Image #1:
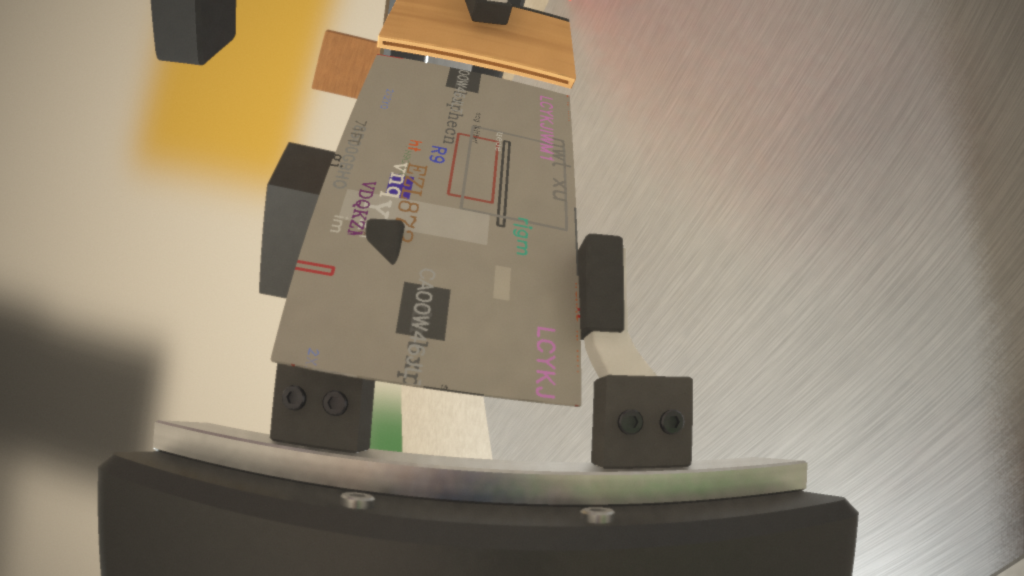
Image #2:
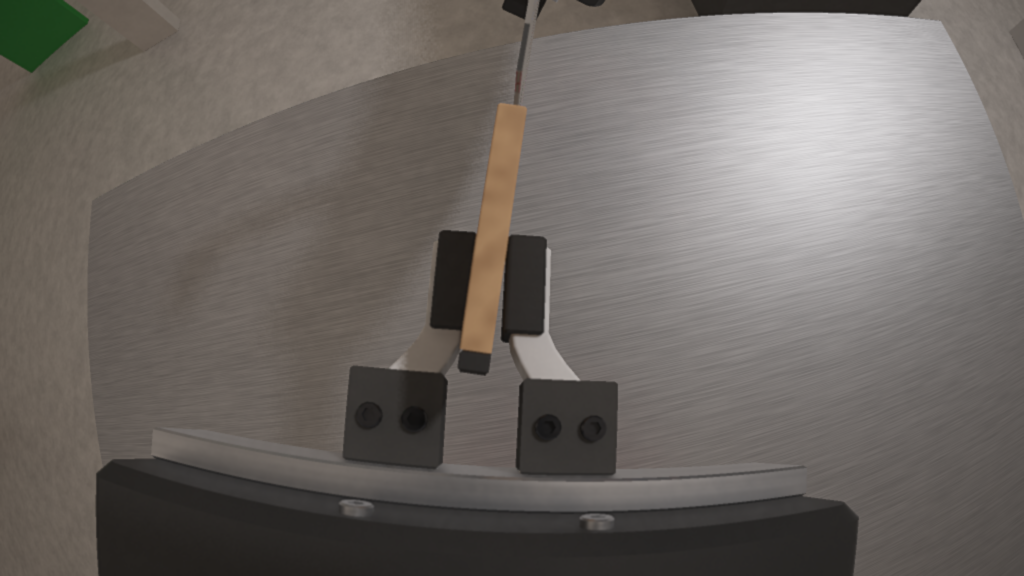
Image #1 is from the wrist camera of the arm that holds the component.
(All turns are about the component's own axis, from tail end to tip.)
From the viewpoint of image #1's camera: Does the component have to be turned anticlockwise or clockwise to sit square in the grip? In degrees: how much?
Anticlockwise, 11.2°
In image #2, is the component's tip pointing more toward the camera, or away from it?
Toward
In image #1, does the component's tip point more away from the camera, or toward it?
Away
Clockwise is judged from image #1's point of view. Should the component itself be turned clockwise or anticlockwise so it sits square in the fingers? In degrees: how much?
Anticlockwise, 11.2°
